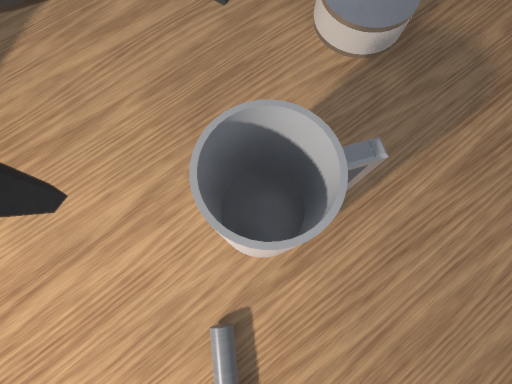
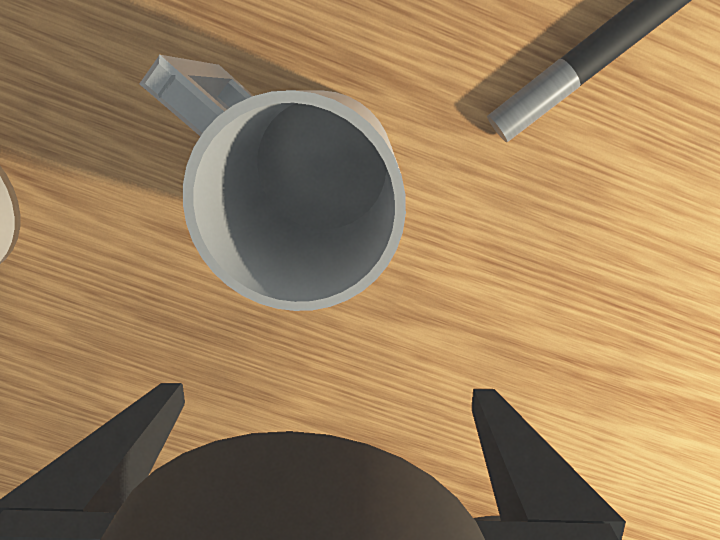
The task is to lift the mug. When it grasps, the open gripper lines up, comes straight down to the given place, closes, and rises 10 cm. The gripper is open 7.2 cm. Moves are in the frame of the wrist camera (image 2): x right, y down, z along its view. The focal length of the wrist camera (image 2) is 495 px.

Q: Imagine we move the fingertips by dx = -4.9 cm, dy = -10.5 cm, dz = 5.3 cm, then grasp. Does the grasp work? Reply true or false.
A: false

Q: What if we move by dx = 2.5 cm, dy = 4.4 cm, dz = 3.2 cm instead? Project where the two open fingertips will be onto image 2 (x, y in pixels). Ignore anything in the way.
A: (298, 508) and (528, 513)

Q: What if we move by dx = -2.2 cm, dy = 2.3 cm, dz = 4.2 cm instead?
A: (163, 431) and (378, 435)

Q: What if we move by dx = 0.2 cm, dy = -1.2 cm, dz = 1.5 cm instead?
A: (209, 335) and (466, 340)

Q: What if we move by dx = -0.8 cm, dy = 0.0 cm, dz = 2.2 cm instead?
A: (182, 374) and (427, 379)

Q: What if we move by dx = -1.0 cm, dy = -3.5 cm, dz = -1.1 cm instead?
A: (121, 250) and (437, 254)

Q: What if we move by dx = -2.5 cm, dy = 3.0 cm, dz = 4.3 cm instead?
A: (154, 449) and (367, 453)

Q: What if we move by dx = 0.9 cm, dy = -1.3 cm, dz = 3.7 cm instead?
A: (252, 324) and (474, 327)

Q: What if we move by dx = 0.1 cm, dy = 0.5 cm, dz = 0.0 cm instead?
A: (188, 410) and (476, 416)
